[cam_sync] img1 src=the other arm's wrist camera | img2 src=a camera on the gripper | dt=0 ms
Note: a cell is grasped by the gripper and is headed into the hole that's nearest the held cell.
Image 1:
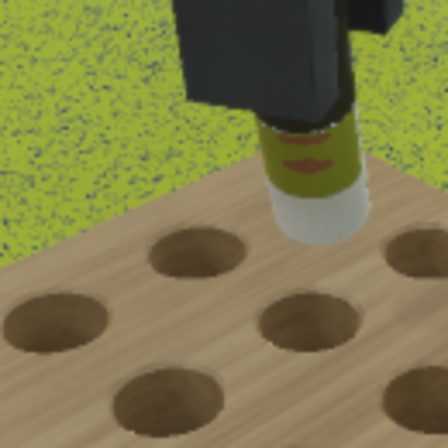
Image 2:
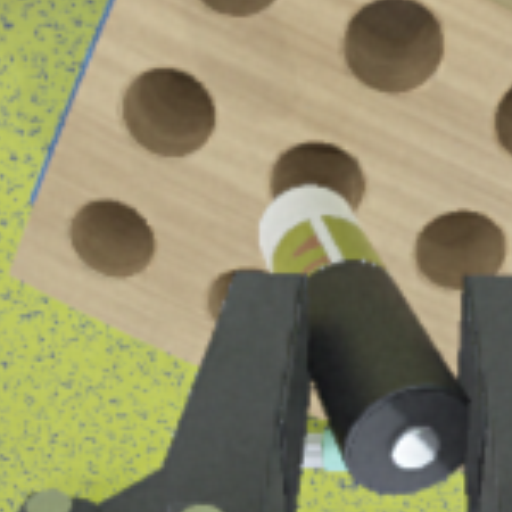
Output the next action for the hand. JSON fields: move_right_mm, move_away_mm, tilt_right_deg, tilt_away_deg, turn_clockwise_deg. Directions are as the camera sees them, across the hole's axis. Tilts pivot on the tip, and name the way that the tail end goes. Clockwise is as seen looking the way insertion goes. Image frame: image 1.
{"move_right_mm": -3.9, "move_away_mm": 1.7, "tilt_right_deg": 4, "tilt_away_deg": 16, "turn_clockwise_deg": 0}
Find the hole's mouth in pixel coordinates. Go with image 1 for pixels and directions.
(309, 318)
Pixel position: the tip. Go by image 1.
(322, 209)
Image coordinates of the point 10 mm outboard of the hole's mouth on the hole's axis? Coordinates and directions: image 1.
(306, 278)
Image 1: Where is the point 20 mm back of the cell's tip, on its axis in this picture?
(310, 136)
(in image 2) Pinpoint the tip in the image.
(306, 230)
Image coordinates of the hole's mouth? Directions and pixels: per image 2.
(316, 187)
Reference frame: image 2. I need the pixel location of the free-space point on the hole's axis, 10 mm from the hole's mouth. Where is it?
(313, 208)
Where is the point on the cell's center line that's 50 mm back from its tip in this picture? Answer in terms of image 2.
(380, 379)
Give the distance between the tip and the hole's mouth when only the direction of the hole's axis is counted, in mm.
27 mm
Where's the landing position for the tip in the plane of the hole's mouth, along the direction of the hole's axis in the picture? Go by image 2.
(317, 169)
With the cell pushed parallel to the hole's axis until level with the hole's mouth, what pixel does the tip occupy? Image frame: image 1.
(328, 322)
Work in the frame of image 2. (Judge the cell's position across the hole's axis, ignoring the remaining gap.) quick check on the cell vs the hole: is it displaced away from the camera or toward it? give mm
toward the camera, 4 mm
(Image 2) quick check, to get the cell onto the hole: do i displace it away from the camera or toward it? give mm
away from the camera, 4 mm
